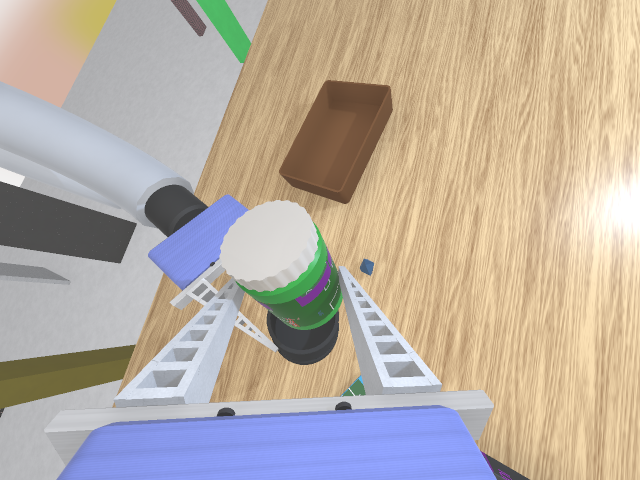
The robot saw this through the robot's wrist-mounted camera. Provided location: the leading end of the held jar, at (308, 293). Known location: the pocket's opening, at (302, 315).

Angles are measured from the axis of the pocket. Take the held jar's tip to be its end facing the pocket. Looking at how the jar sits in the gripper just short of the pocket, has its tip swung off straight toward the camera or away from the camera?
Its tip has swung 3° toward the camera.

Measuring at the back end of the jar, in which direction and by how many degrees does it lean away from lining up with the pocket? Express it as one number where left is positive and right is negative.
+15°

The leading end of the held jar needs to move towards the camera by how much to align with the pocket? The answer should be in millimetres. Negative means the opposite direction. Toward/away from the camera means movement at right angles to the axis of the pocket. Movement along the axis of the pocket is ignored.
3.9

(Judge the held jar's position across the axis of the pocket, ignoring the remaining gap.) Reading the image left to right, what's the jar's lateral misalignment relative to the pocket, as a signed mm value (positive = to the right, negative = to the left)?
+7.5 mm

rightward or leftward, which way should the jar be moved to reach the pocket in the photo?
leftward
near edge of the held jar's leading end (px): (313, 326)
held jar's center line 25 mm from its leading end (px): (297, 279)

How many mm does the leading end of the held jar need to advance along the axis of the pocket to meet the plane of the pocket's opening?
Hard to tell from this far: roughly 15 to 38 mm. A closer look would settle it.
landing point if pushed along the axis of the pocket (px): (310, 309)
